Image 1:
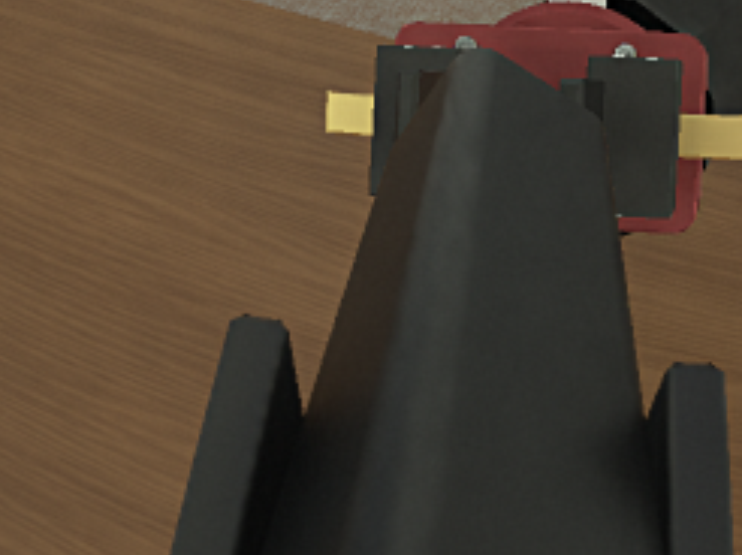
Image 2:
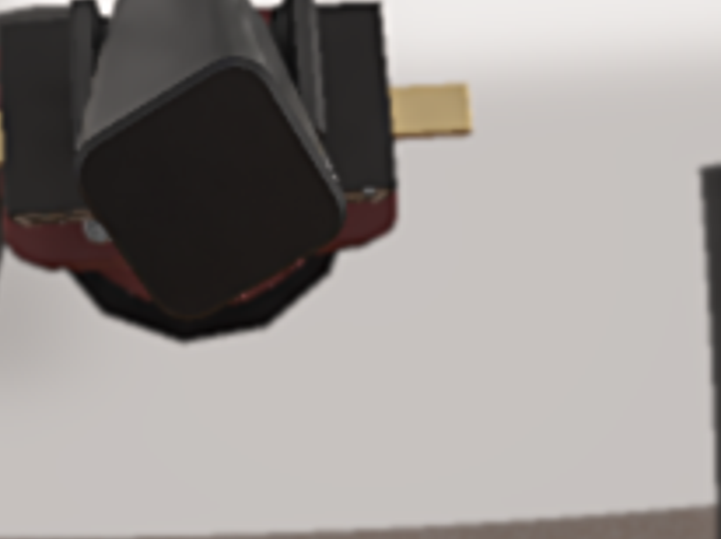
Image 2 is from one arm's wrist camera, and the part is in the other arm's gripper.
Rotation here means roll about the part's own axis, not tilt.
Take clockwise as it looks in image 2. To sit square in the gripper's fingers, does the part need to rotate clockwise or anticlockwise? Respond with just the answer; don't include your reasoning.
Clockwise
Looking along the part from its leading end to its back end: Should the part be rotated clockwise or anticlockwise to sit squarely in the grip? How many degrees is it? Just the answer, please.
Clockwise, 28 degrees
